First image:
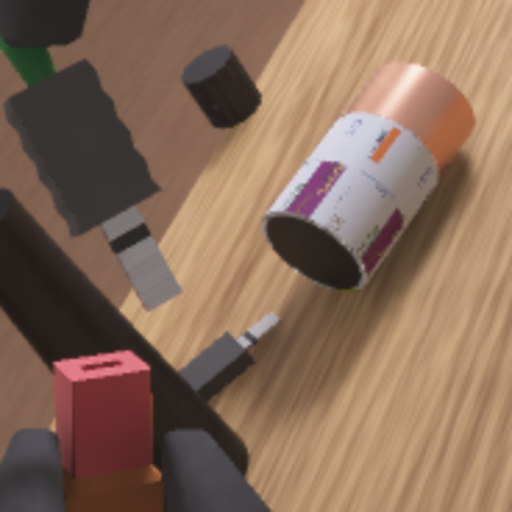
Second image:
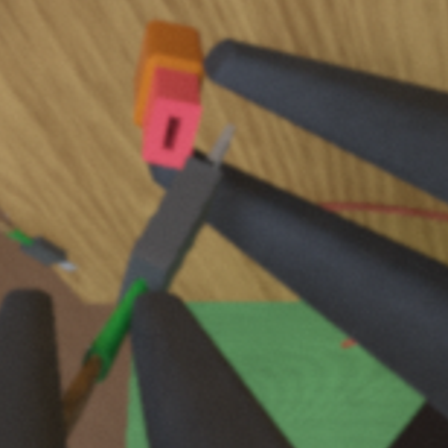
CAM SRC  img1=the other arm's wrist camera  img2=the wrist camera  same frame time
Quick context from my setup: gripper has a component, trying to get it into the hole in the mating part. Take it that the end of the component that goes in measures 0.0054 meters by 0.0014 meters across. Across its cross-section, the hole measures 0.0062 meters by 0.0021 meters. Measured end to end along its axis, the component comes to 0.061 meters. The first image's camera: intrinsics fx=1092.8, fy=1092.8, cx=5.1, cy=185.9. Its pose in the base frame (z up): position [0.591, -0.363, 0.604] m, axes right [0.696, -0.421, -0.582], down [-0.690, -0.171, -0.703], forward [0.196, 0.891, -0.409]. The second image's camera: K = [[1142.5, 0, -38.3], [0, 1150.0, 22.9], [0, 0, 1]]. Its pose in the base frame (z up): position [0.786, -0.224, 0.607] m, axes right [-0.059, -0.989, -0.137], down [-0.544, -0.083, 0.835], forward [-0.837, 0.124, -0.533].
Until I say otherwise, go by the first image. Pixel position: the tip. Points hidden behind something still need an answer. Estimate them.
(164, 302)
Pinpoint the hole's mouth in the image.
(101, 365)
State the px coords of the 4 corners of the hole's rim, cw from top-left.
(78, 366), (119, 359), (125, 364), (84, 371)
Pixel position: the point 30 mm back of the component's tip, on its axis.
(56, 105)
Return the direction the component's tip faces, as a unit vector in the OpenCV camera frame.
[0.48, 0.88, -0.03]
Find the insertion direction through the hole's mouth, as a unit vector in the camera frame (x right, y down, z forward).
[0.03, 0.98, 0.20]
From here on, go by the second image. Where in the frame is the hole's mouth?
(171, 133)
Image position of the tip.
(228, 136)
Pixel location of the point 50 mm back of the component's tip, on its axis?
(87, 379)
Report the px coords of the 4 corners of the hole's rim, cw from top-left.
(169, 115), (181, 118), (173, 151), (161, 148)
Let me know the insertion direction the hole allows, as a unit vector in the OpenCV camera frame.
[0.14, -0.33, 0.93]
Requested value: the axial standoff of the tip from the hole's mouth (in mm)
10.6 mm
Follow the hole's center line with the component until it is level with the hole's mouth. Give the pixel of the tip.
(223, 109)
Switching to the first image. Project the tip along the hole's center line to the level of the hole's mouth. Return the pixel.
(164, 376)
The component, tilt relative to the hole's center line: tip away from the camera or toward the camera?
Toward
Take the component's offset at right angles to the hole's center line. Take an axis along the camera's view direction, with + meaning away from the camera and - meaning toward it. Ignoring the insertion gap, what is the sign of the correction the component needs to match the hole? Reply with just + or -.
+
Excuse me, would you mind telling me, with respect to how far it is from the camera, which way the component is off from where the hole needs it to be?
Too near the camera
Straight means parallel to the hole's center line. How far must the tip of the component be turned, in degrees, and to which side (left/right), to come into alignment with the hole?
28 degrees, left
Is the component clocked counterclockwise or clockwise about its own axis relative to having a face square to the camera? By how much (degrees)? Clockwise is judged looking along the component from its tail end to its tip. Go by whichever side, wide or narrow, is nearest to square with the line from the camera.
Unclear from this view: probably between 2 degrees clockwise and 30 degrees counterclockwise. I'd look again from closer, or from another side.
